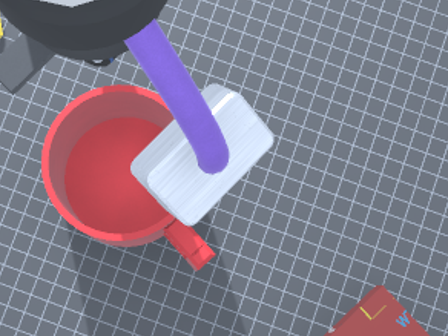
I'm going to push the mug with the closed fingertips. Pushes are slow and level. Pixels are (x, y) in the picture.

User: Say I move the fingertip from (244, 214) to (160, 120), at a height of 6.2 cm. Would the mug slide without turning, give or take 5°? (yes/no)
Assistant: no
